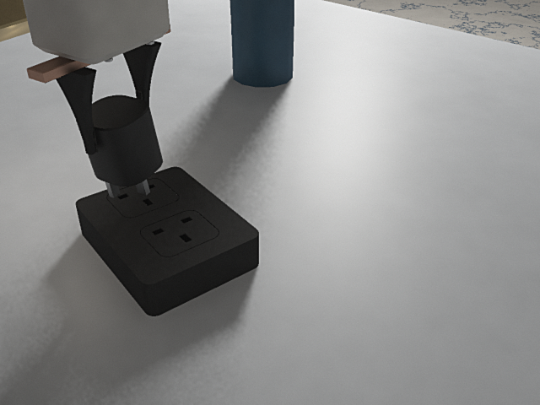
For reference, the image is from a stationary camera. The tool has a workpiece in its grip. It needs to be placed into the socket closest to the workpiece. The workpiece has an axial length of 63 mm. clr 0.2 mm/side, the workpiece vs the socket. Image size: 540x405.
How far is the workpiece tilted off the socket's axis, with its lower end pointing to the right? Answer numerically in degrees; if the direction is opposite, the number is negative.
6.7

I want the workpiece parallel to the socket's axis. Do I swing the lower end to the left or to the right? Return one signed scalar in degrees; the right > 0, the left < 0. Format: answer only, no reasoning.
-6.7

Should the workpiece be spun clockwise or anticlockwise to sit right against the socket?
clockwise

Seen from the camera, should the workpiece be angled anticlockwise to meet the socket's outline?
No

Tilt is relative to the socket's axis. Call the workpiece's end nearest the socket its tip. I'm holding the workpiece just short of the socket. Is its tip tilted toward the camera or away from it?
Away from the camera.

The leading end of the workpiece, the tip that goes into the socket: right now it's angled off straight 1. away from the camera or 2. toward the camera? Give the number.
1

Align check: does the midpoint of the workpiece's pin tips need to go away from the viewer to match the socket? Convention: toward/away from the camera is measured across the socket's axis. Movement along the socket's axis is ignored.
yes

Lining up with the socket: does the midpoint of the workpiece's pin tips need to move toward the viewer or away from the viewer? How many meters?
0.009 m away

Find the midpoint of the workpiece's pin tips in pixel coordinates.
[136, 190]

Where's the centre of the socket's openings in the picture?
[143, 197]

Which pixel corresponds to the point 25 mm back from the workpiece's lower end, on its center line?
[127, 160]

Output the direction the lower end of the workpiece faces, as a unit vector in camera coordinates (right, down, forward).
[0.10, 0.78, 0.62]

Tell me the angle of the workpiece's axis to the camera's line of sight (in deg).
55.6

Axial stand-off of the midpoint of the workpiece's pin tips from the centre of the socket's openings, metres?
0.013 m

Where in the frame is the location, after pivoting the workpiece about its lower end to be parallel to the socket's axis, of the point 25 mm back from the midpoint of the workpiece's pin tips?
[131, 158]

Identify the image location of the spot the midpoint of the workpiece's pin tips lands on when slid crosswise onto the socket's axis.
[140, 182]

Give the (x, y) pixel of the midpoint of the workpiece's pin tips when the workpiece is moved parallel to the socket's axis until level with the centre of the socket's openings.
[138, 205]
